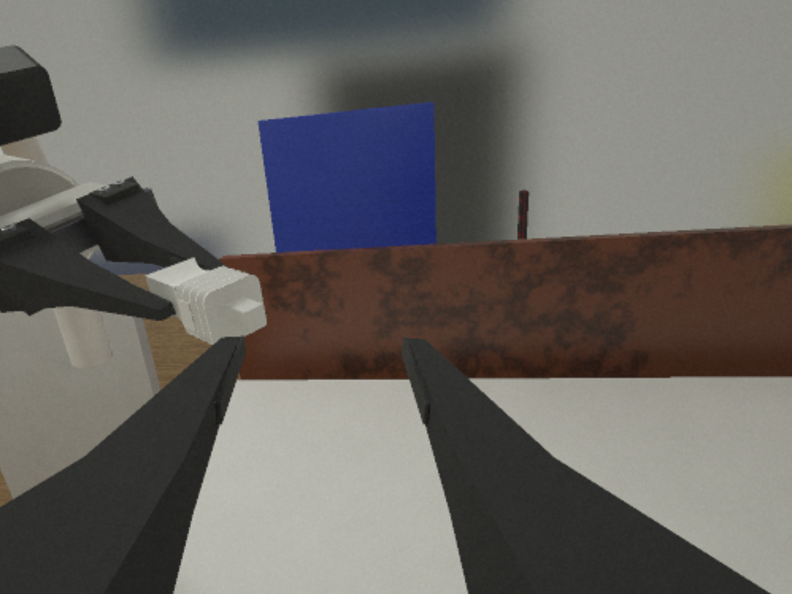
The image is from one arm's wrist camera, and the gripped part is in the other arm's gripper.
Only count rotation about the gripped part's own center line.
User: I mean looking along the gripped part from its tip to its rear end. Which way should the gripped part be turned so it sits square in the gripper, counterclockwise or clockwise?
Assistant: Counterclockwise
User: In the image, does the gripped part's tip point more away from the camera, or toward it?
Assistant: Toward
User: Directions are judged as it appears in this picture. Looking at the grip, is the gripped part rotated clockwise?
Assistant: Yes
